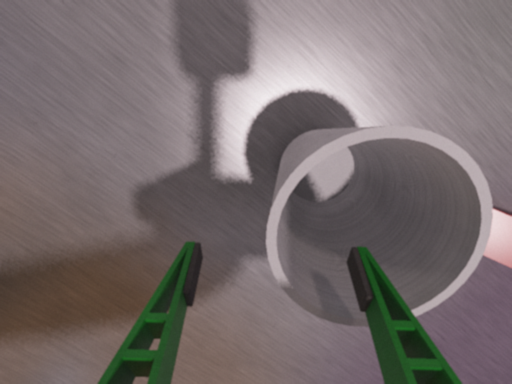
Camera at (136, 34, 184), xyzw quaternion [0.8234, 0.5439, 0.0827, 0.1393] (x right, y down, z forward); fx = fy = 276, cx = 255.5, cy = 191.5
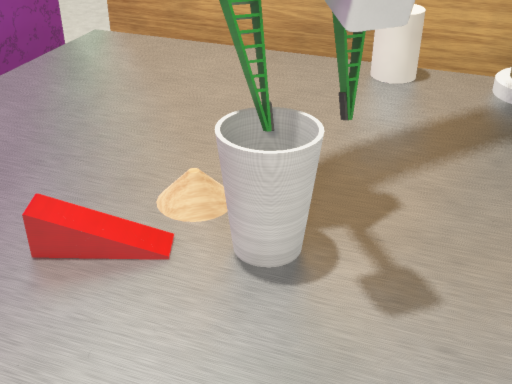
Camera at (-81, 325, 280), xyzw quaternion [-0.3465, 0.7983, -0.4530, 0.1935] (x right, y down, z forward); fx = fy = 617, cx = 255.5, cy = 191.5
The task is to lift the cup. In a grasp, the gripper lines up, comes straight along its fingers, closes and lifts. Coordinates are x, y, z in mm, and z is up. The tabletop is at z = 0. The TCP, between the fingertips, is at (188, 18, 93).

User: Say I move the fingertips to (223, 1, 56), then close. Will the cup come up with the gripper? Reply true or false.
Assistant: false

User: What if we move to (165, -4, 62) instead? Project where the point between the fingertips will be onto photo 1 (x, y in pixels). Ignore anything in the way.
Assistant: (210, 193)

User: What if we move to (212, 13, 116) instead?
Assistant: (292, 355)

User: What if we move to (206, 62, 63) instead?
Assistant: (371, 218)

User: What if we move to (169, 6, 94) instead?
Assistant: (223, 221)
